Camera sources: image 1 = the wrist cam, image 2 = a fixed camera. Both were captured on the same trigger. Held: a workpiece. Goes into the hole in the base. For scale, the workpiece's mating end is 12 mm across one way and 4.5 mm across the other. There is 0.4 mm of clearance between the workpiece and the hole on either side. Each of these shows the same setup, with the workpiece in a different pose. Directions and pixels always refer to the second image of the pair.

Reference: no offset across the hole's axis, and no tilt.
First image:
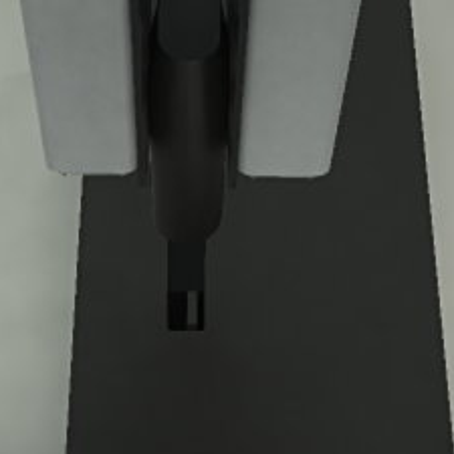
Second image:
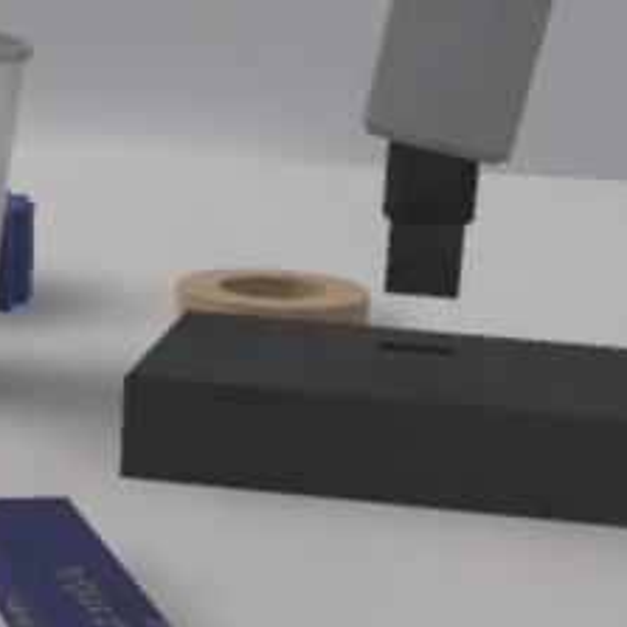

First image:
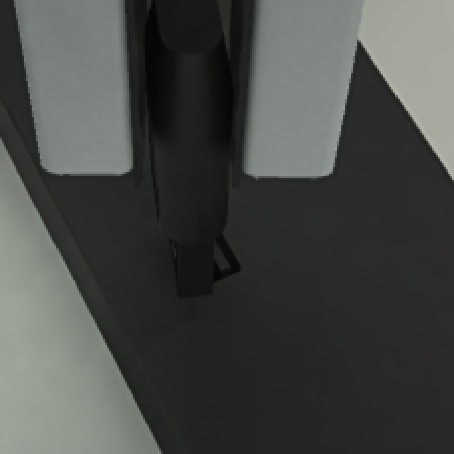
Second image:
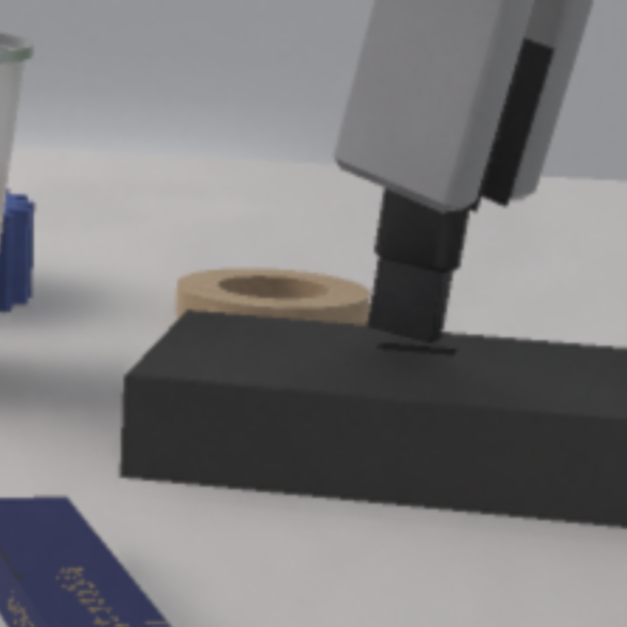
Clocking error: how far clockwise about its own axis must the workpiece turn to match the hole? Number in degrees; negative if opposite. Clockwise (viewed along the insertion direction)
-19
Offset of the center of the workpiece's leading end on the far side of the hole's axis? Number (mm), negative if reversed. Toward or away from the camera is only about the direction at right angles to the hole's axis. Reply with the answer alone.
4
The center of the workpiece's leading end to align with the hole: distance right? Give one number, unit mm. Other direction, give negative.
2
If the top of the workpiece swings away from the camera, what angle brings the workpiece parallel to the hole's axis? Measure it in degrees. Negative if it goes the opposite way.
1
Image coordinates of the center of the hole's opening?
(416, 348)
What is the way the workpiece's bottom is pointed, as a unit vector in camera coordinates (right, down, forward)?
[-0.13, 0.92, 0.37]

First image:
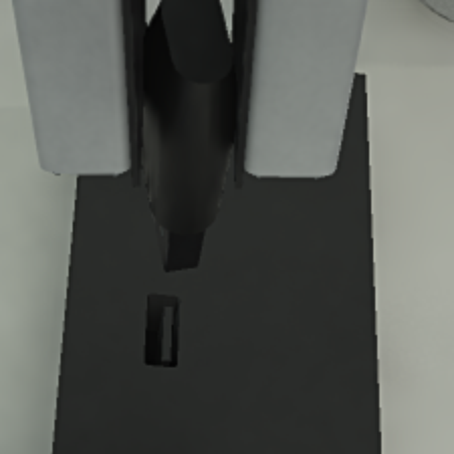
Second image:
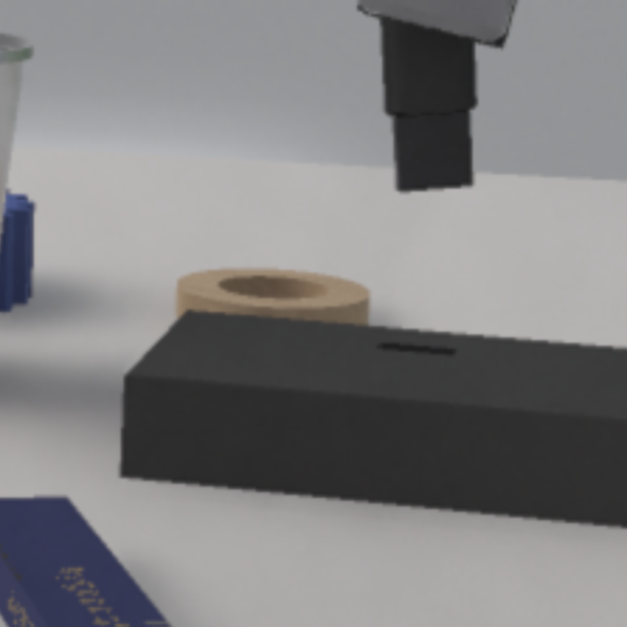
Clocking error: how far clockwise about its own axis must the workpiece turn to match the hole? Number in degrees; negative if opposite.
15
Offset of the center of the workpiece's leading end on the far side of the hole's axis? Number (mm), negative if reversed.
2
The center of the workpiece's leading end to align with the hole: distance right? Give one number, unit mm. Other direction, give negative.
-1
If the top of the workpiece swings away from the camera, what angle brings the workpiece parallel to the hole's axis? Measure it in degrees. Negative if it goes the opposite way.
-4
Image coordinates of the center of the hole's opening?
(416, 348)
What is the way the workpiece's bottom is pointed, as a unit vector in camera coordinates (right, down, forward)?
[0.08, 0.96, 0.28]

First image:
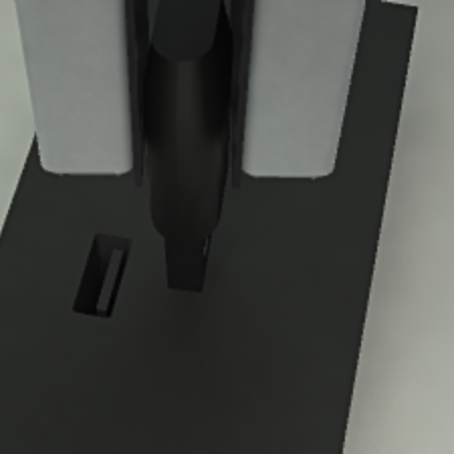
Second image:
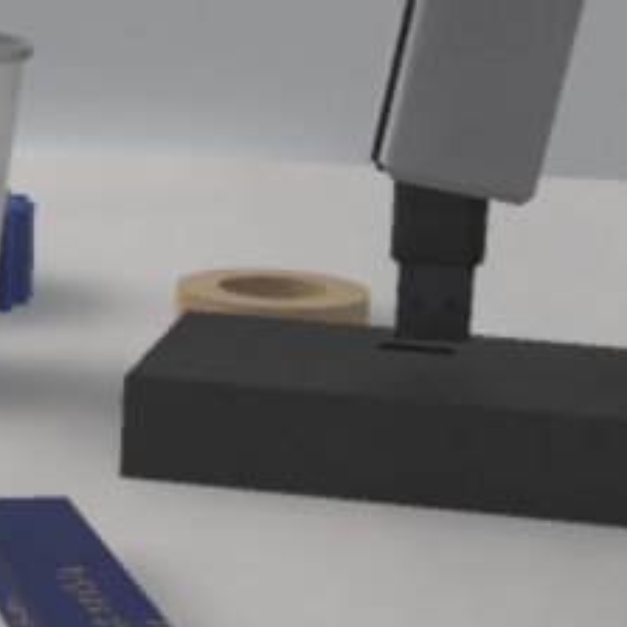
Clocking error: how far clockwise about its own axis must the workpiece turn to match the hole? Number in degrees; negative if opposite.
4
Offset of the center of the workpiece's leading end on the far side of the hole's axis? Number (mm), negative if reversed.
-12
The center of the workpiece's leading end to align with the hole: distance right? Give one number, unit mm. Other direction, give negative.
-2
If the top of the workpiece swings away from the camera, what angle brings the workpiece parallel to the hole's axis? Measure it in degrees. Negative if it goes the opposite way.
-1
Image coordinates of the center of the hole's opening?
(416, 348)
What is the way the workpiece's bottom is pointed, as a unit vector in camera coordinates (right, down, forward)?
[-0.03, 0.94, 0.33]

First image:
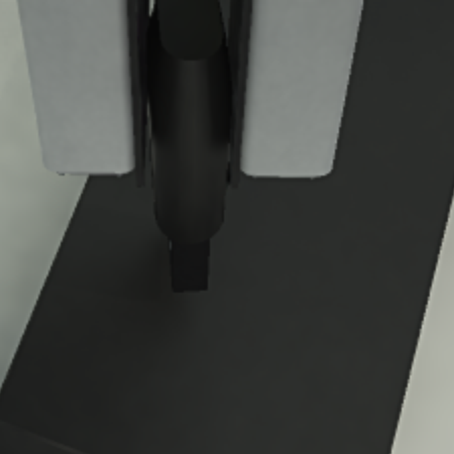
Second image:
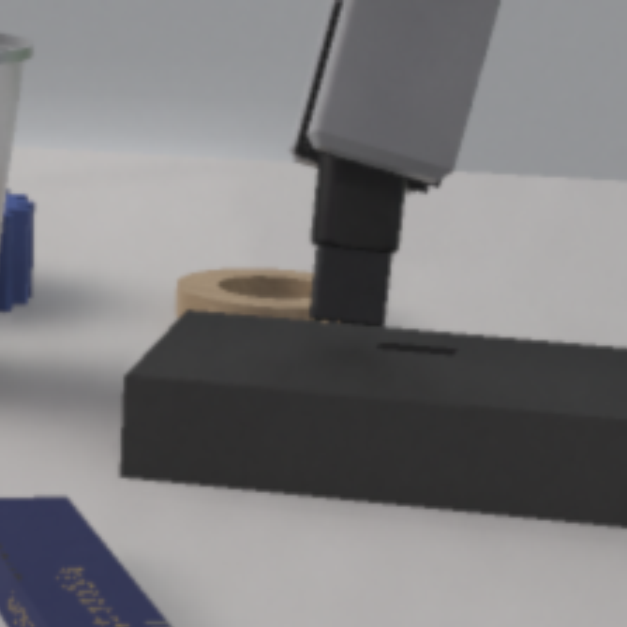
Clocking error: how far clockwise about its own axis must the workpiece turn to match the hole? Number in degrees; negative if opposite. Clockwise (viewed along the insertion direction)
21
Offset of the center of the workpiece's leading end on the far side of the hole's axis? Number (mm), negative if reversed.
1
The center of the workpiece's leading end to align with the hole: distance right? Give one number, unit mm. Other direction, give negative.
12
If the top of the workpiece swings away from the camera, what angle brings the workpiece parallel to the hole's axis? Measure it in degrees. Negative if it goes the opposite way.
-16
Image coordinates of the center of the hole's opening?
(416, 348)
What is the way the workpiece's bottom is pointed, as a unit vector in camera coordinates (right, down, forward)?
[-0.10, 0.99, 0.10]
